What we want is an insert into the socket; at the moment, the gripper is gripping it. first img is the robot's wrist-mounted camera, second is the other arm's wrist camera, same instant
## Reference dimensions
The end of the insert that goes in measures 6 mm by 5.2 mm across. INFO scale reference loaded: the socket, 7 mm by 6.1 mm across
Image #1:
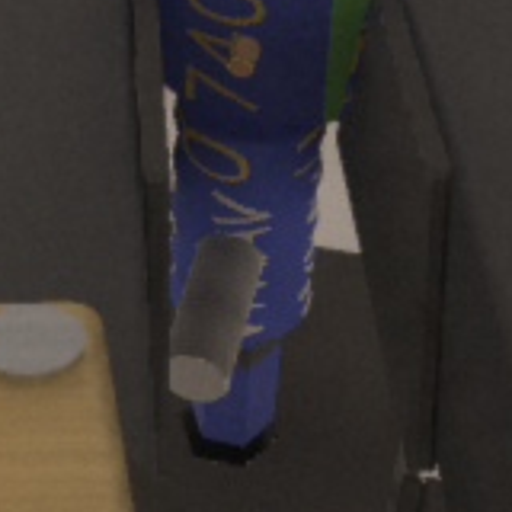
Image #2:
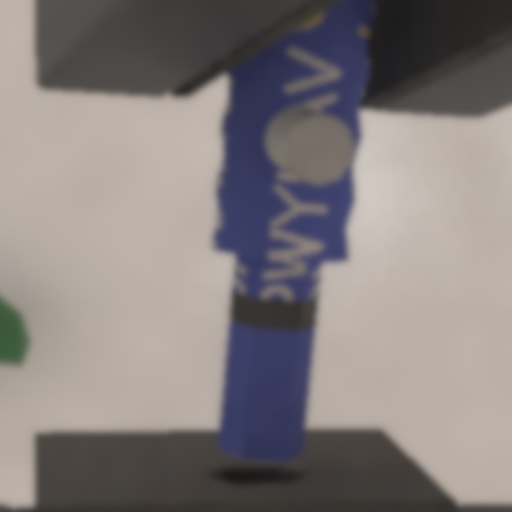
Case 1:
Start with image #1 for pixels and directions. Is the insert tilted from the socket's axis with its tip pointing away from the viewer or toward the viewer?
away

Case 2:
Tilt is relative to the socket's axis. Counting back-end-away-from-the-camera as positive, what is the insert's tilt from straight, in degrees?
-3 degrees

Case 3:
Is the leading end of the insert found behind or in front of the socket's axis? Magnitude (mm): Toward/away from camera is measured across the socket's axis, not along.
0.2 mm in front

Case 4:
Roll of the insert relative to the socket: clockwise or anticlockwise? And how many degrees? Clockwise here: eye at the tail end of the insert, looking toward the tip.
0°

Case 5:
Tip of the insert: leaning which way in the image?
Left

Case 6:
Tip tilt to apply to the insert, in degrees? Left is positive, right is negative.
-4°
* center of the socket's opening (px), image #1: (229, 424)
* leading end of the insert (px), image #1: (231, 411)
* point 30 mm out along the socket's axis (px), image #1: (212, 118)
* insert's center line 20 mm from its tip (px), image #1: (243, 226)
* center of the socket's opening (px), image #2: (256, 474)
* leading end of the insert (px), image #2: (260, 452)
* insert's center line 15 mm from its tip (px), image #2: (280, 237)
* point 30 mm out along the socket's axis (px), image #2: (258, 35)
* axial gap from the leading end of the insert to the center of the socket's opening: 1.6 mm
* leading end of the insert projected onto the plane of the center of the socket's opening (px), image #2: (260, 474)
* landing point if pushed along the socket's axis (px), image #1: (232, 425)
